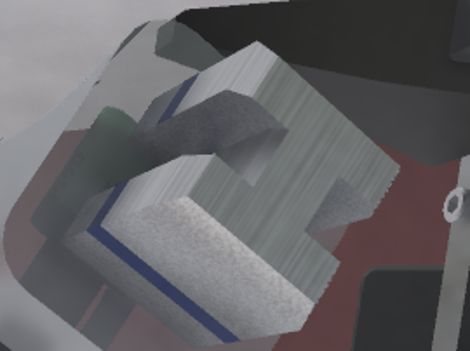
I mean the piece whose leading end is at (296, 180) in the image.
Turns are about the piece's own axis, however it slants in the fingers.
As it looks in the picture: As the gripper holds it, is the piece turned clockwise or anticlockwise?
clockwise

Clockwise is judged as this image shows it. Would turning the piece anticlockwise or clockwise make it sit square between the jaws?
anticlockwise
